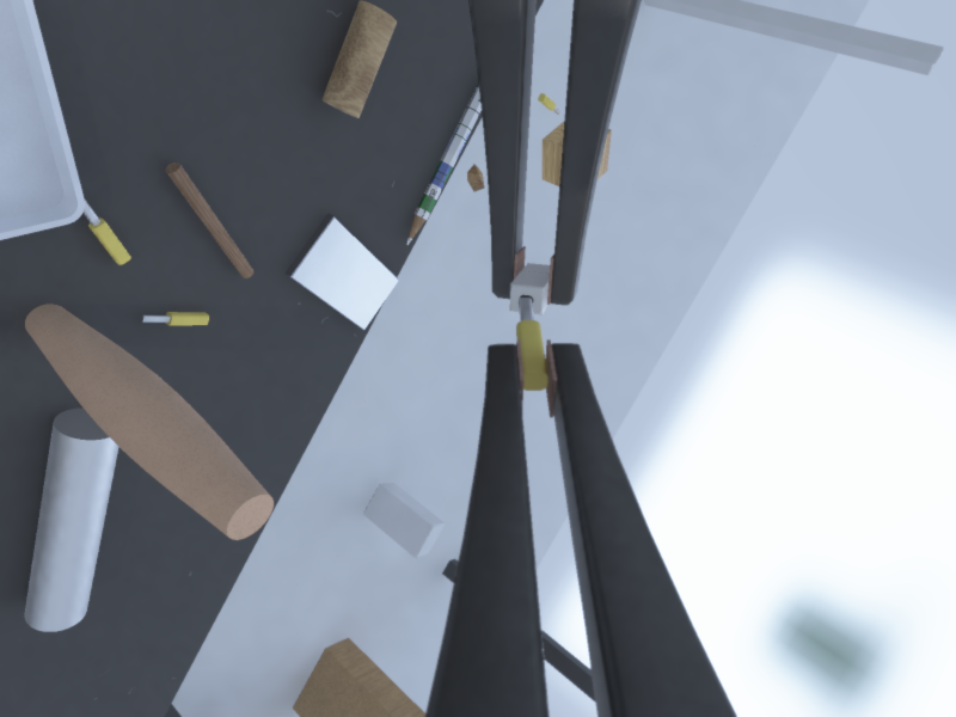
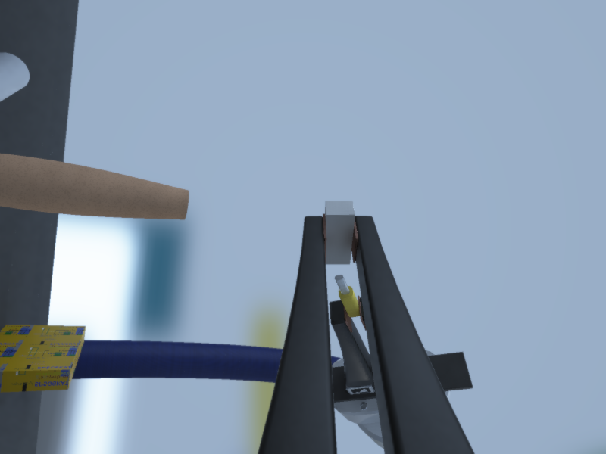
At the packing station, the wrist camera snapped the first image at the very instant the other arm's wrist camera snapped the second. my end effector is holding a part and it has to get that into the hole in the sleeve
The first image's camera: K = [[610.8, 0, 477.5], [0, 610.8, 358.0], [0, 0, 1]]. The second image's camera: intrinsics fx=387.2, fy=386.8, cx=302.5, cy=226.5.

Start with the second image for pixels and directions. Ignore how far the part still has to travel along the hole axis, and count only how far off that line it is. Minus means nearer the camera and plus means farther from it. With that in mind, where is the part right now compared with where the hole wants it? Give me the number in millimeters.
-2.4 mm
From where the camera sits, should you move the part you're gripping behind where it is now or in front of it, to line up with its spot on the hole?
Behind
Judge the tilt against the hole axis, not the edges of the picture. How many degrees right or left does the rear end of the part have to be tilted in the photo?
14° left.
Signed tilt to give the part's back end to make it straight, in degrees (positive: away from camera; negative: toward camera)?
-16°
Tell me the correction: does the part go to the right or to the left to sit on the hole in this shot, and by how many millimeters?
To the left, 1.5 millimeters
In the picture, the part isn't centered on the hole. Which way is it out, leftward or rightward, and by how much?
Rightward, 1.5 mm
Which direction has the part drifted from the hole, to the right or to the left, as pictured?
It has drifted to the right.
